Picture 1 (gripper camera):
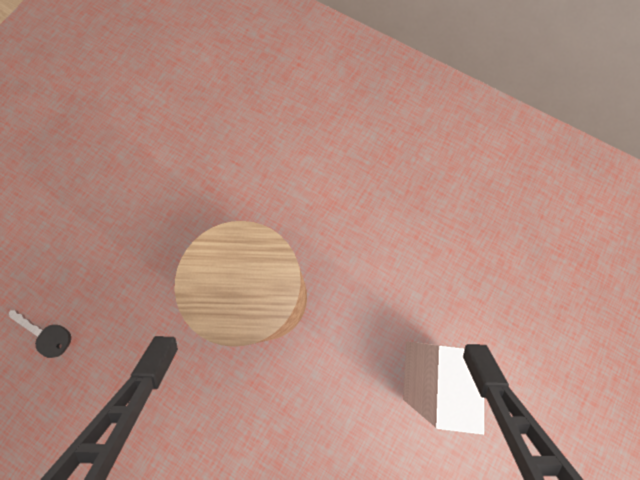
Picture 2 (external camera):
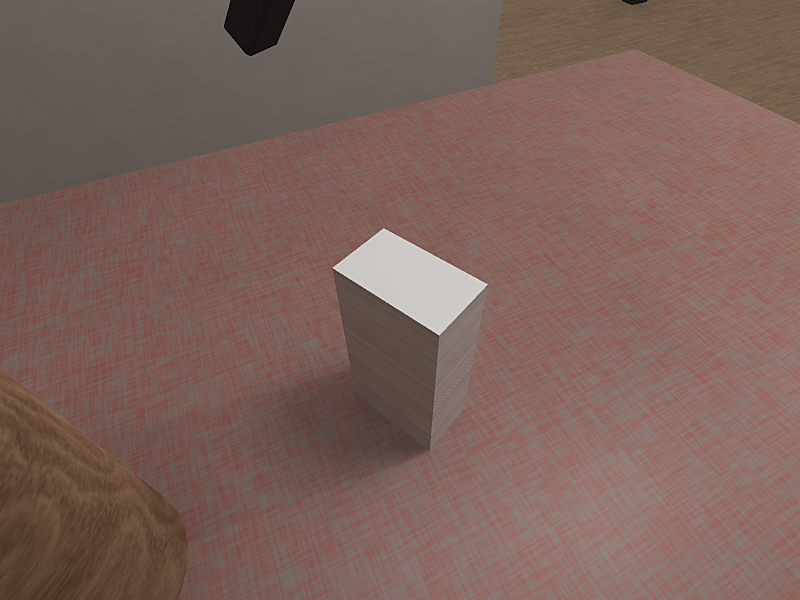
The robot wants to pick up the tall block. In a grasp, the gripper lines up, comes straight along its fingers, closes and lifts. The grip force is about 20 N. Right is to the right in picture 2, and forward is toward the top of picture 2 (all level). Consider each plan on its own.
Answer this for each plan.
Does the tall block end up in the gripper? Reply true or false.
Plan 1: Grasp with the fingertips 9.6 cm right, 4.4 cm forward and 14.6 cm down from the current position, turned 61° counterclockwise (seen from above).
false
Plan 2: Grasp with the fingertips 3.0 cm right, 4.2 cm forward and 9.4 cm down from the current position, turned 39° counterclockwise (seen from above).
false
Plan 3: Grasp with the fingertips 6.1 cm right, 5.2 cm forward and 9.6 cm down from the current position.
true
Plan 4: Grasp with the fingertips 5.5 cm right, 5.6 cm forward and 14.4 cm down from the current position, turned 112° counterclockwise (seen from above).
false
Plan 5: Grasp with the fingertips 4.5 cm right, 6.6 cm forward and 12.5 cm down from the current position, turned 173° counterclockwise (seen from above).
false
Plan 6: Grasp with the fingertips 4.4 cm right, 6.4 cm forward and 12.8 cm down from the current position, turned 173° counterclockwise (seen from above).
false
